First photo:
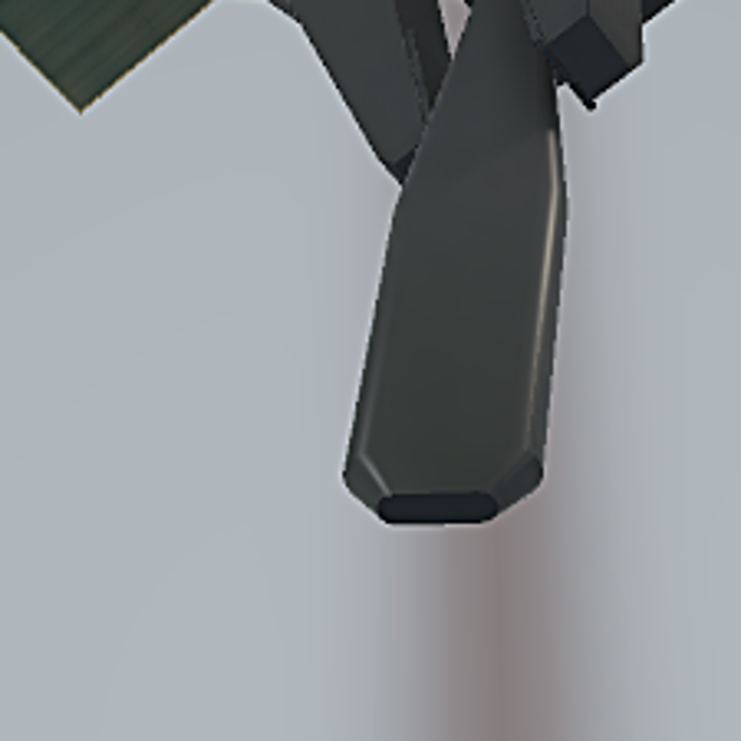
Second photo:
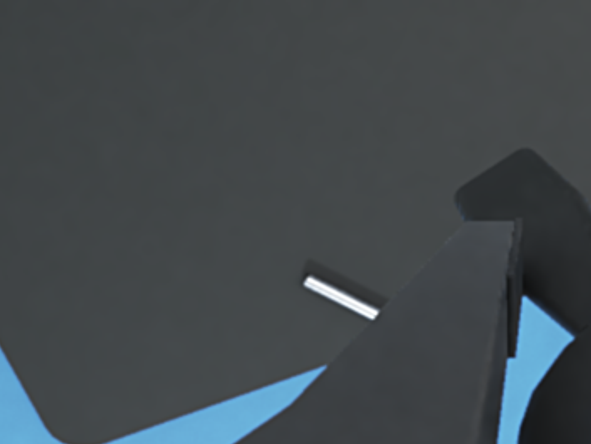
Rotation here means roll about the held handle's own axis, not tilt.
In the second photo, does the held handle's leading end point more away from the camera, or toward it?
away
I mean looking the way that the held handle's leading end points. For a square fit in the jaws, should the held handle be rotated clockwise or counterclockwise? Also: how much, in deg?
31° clockwise
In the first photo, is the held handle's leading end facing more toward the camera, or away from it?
toward
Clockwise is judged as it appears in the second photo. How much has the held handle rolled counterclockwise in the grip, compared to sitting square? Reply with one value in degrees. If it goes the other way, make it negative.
31
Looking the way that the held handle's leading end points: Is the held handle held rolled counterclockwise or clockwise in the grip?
counterclockwise
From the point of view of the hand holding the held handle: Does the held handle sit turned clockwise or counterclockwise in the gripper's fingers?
counterclockwise
